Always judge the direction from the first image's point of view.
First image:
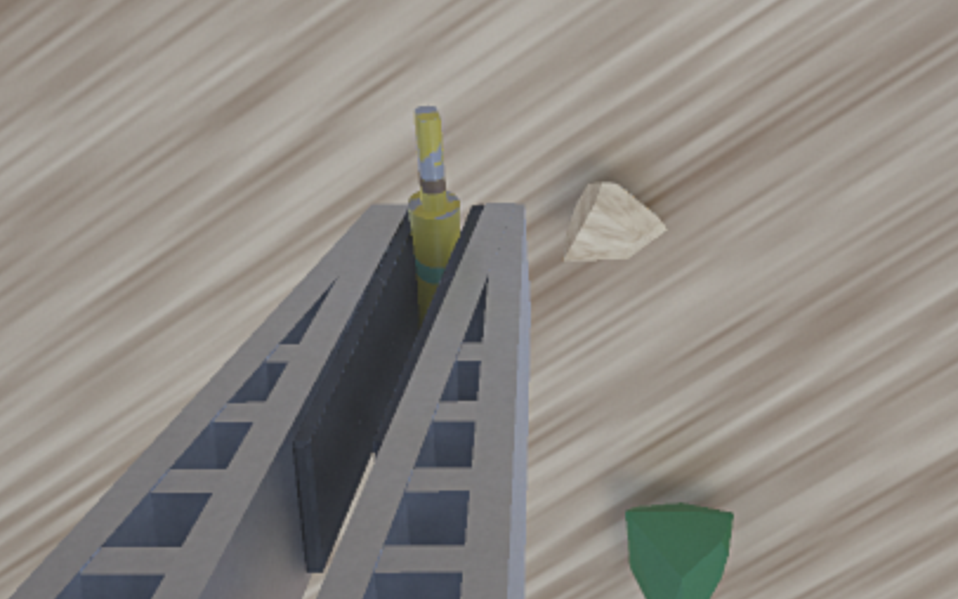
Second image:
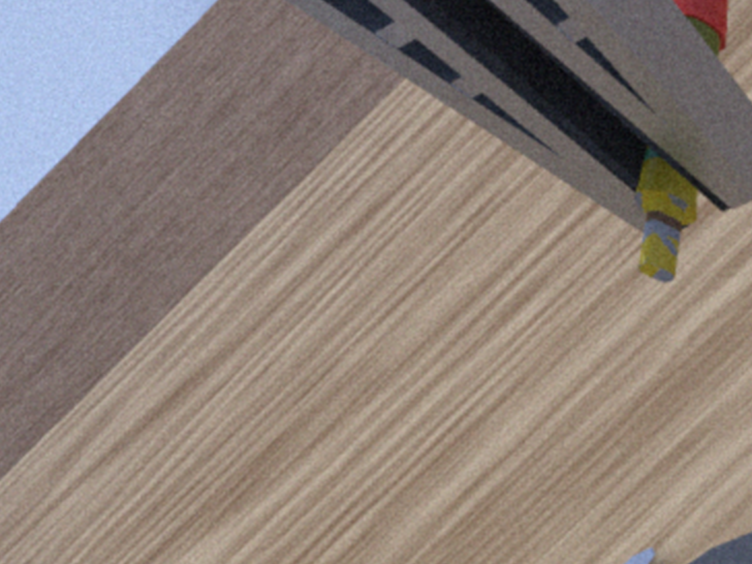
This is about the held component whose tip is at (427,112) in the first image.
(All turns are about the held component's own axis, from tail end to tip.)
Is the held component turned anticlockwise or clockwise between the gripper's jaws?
Anticlockwise

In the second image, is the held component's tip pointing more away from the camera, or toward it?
Toward

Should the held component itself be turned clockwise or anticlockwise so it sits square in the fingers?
Clockwise
